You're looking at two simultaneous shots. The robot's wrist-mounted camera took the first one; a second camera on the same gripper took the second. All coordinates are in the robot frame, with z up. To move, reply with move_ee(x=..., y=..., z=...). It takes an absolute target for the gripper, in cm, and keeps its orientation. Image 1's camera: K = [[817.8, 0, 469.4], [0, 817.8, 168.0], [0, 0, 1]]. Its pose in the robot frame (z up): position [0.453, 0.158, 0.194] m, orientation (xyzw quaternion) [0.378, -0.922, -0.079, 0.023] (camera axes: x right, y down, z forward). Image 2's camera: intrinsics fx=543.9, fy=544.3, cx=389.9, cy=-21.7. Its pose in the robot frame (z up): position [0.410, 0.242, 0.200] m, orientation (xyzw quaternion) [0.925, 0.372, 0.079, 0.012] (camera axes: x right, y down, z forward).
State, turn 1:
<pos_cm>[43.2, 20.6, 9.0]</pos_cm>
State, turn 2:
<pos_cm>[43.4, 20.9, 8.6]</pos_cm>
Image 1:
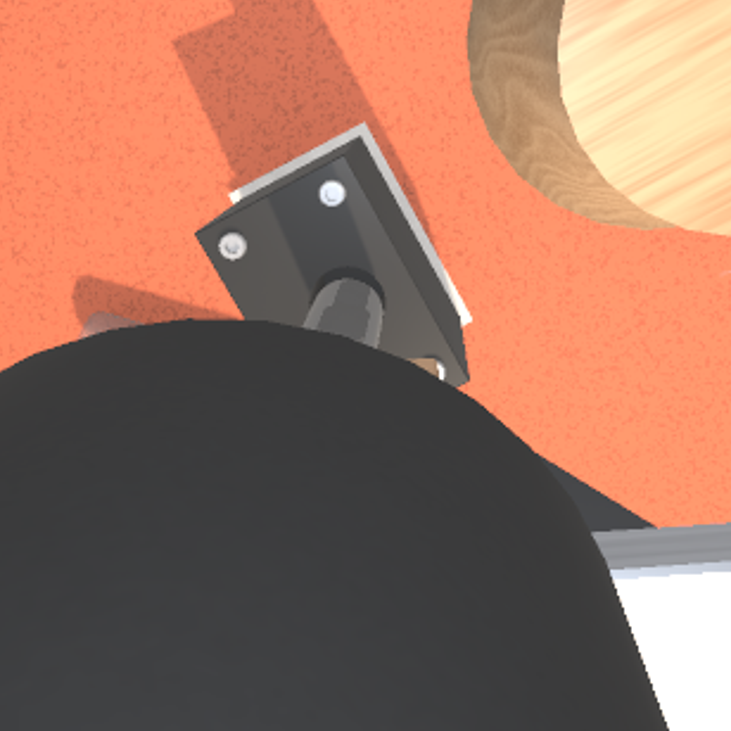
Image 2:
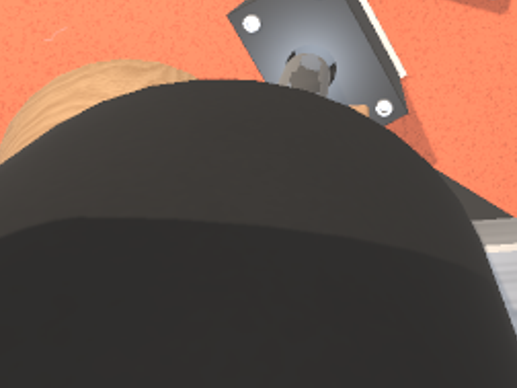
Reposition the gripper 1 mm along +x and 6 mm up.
move_ee(x=43.5, y=20.9, z=9.2)

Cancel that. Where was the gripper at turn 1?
[43.2, 20.6, 9.0]
